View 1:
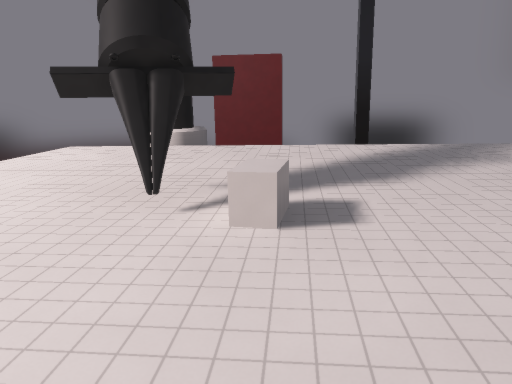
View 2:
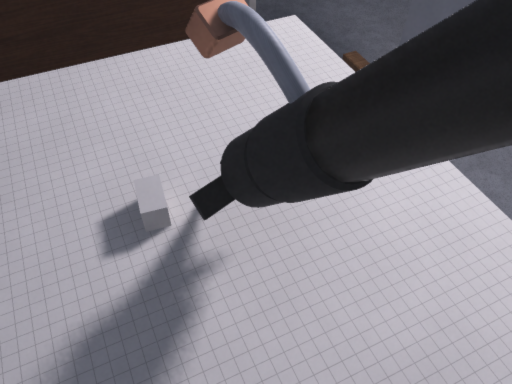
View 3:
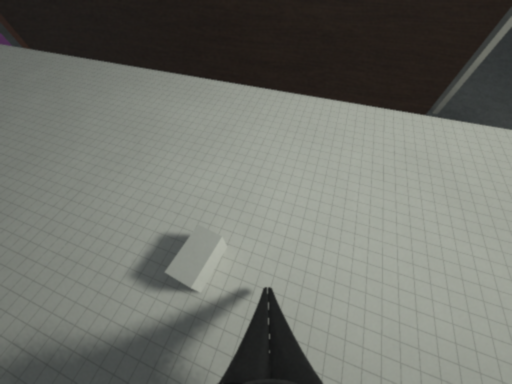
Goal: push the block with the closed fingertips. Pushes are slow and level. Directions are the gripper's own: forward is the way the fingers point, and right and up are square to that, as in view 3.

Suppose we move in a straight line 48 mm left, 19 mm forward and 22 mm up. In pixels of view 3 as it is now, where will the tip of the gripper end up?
(208, 248)

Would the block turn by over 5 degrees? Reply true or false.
true
